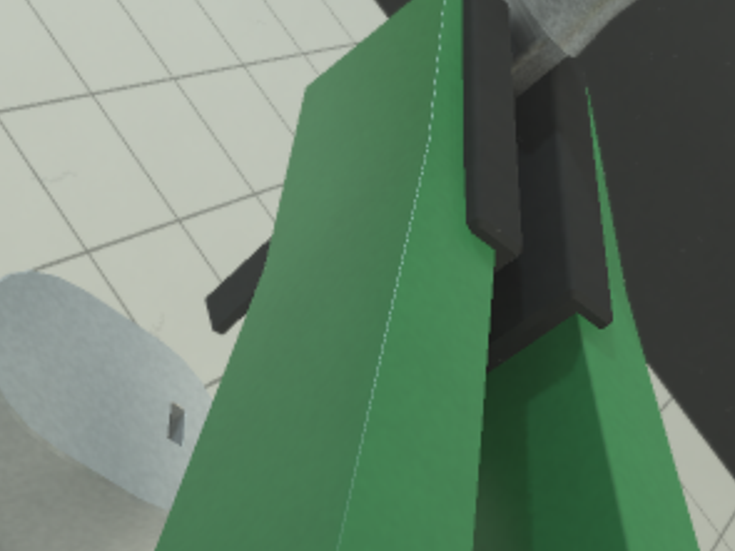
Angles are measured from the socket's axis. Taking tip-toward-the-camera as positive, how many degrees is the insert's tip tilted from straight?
5 degrees
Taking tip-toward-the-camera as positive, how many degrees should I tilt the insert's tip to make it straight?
-5 degrees
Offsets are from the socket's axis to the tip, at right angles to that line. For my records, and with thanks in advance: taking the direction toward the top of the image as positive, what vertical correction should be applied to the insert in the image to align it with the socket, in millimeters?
-6 mm
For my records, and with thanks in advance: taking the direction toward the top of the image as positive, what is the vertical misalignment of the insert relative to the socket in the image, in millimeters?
+6 mm
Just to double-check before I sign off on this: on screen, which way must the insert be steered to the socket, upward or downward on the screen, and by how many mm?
Downward, 6 mm
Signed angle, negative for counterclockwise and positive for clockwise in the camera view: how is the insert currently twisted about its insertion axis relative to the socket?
-14°
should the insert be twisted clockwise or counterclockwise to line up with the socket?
clockwise
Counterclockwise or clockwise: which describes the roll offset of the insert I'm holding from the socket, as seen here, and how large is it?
Counterclockwise, 14°.
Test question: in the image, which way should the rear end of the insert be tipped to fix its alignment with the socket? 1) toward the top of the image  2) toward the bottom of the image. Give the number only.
2
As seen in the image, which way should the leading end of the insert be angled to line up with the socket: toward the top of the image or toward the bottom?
top
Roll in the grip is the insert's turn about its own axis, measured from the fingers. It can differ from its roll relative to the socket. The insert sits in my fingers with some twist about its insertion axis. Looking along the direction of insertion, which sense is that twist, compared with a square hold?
Counterclockwise
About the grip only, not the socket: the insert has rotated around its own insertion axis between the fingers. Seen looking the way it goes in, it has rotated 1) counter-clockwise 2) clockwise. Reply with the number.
1
